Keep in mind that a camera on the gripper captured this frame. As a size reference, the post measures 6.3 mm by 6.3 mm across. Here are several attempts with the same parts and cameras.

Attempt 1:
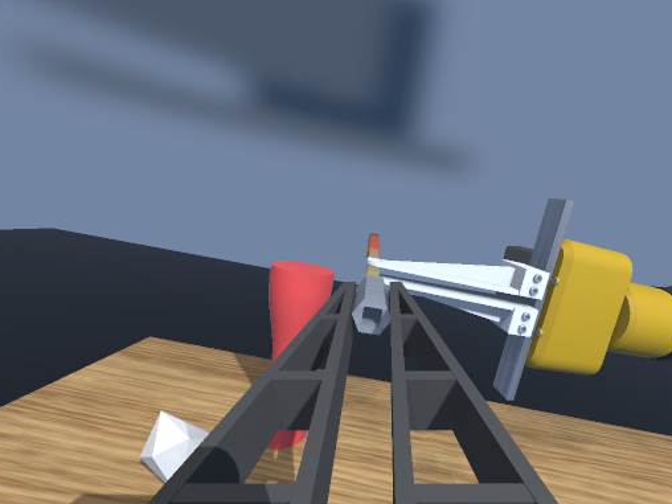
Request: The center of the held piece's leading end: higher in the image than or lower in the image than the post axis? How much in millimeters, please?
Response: lower, 0.1 mm
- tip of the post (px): (372, 277)

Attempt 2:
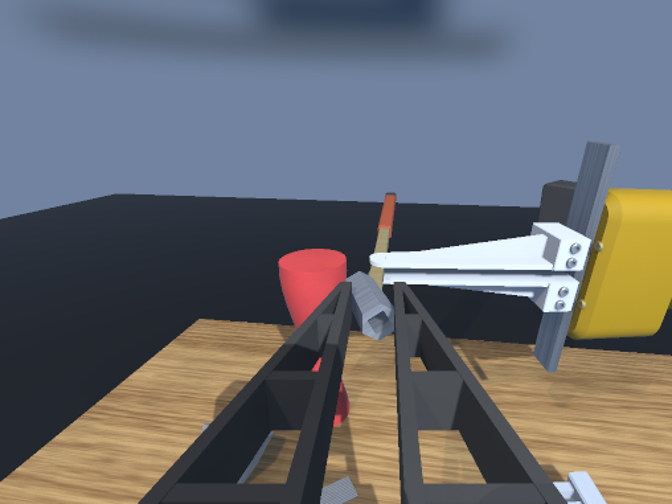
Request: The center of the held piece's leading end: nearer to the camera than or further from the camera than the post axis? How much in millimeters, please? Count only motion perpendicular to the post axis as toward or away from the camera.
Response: nearer, 0.1 mm
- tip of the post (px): (374, 286)

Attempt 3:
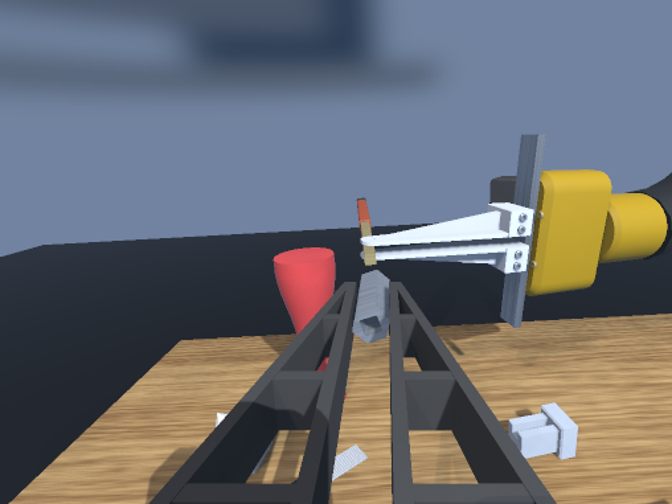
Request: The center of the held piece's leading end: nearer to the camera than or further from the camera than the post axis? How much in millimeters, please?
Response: nearer, 1.7 mm
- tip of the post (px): (370, 259)

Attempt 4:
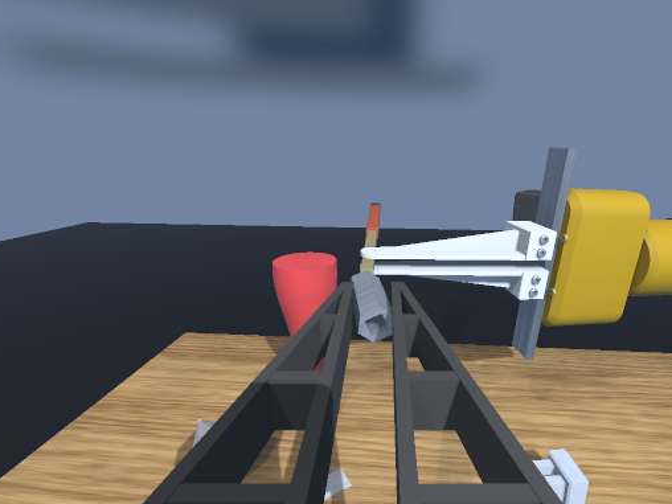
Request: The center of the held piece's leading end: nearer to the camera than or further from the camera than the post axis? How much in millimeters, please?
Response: nearer, 2.5 mm
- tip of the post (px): (366, 274)

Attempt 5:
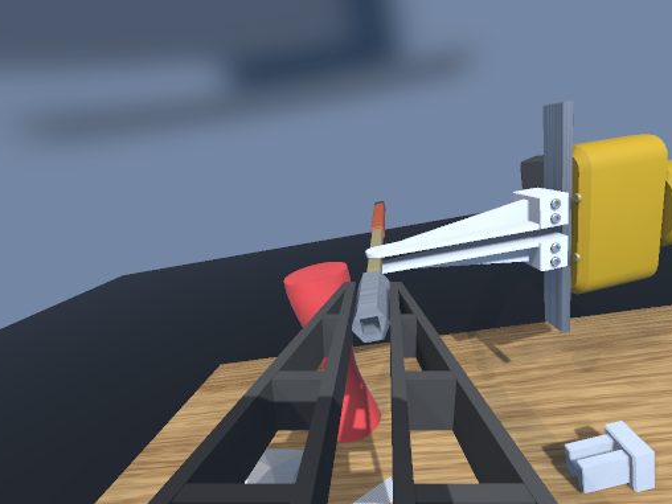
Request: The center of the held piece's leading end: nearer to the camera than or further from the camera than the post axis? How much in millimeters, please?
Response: nearer, 0.1 mm
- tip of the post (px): (374, 274)

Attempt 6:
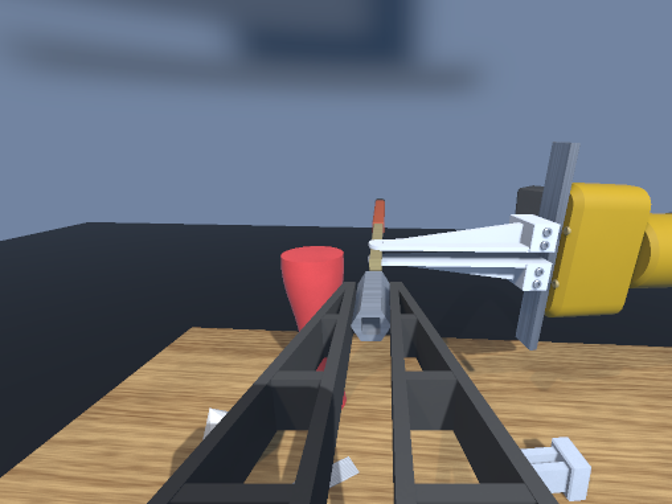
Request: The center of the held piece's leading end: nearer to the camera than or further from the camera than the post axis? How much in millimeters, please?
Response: 0.0 mm
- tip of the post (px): (375, 264)

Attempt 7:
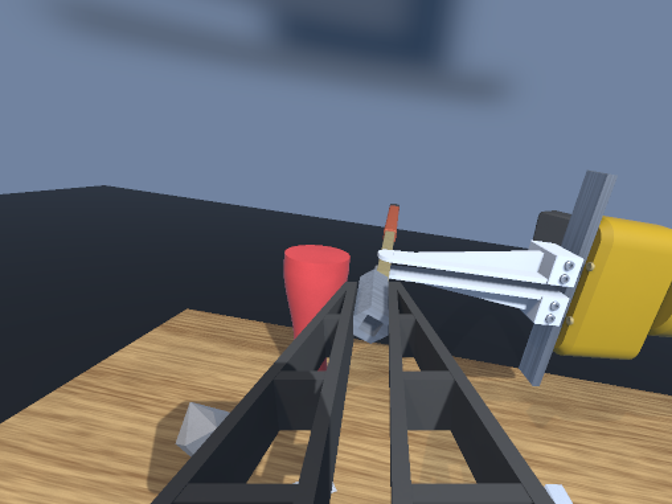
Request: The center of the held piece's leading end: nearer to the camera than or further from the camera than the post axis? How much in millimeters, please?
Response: nearer, 1.0 mm
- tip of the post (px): (382, 277)

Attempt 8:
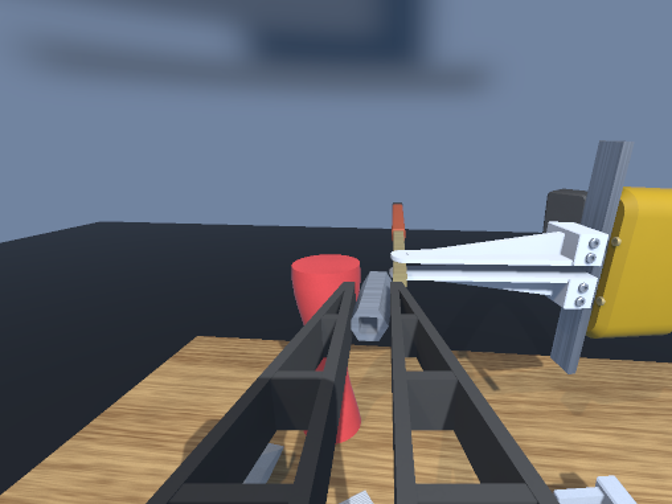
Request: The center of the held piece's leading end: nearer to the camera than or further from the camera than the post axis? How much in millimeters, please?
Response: further, 2.0 mm
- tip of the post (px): (400, 280)
